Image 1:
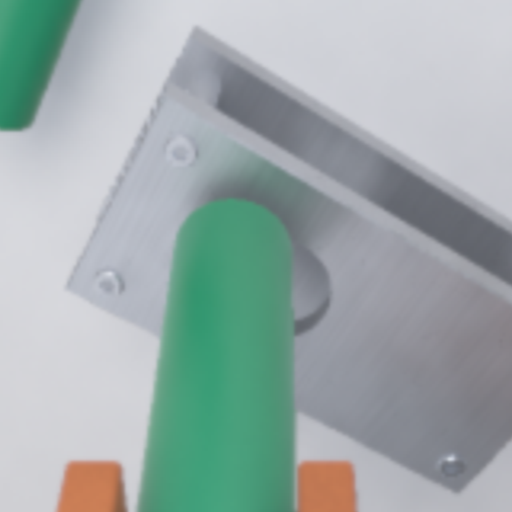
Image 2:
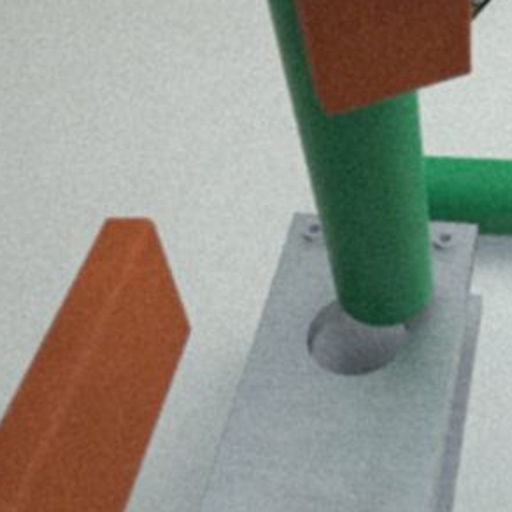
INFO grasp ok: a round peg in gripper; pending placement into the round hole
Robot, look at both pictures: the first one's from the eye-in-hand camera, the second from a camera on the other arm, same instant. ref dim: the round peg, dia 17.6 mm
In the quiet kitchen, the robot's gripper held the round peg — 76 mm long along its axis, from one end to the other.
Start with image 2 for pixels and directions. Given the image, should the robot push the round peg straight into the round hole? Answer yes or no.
No. Tilt the round peg's rear end 5° further from the camera, pivoting on its tip. Shift the round peg 7 mm to the left and 7 mm nearer to the camera. Then slide it straight in.
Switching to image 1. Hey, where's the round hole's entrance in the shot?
[274, 289]
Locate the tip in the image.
[233, 254]
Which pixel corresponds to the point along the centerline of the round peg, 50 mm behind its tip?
[219, 471]
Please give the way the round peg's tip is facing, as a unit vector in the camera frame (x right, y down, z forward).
[0.00, -0.67, 0.74]
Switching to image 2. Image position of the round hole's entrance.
[357, 333]
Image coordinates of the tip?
[385, 285]
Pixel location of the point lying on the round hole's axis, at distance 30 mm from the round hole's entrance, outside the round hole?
[330, 223]
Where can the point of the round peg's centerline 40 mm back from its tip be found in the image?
[362, 140]
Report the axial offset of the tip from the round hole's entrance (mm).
3 mm
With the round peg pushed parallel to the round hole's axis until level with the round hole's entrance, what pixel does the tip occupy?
[387, 295]
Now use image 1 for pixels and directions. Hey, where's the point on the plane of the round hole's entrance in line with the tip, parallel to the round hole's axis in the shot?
[235, 243]
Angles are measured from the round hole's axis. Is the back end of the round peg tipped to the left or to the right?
right
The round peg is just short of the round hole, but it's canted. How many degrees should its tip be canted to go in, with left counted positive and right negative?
-5°
